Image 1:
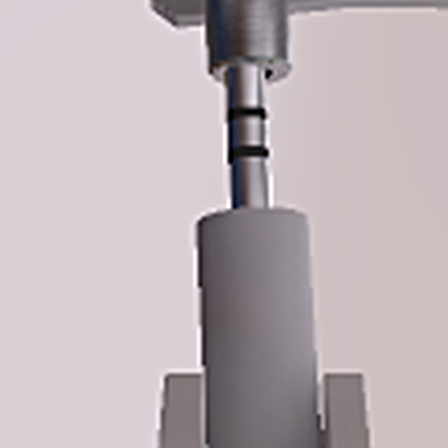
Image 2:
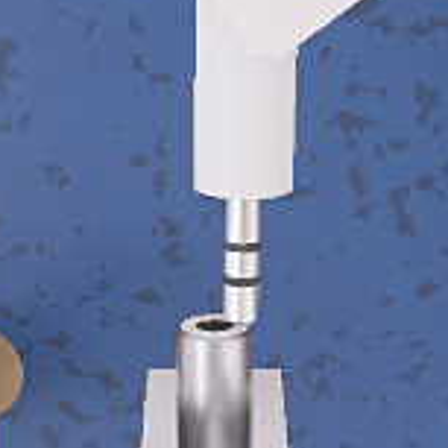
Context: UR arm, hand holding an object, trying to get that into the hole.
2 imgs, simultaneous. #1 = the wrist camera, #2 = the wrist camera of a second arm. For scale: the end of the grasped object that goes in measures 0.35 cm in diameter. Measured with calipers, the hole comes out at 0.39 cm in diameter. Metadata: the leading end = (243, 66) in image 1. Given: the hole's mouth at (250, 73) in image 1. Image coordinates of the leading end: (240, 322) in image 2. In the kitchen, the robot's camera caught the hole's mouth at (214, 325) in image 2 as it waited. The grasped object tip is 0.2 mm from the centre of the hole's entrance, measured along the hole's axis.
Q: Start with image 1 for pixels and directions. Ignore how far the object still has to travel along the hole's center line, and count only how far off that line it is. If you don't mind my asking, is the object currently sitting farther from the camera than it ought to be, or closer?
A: closer
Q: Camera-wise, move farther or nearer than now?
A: Farther
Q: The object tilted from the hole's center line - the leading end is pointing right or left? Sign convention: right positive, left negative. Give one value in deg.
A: 0
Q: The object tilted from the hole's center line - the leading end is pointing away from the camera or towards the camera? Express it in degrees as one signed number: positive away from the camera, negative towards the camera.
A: 1
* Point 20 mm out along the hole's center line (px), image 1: (262, 295)
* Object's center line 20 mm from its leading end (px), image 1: (255, 290)
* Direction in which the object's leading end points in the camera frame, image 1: [-0.05, -0.98, 0.20]
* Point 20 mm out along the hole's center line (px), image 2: (214, 130)
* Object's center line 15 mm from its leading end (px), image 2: (243, 177)
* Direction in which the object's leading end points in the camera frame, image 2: [-0.01, 0.94, 0.33]
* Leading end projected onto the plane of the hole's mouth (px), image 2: (240, 323)
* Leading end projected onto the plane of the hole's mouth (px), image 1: (243, 64)
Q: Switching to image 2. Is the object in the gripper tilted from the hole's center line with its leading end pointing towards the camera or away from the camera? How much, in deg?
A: 0 degrees
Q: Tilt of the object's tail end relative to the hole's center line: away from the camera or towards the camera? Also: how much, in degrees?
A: 0 degrees
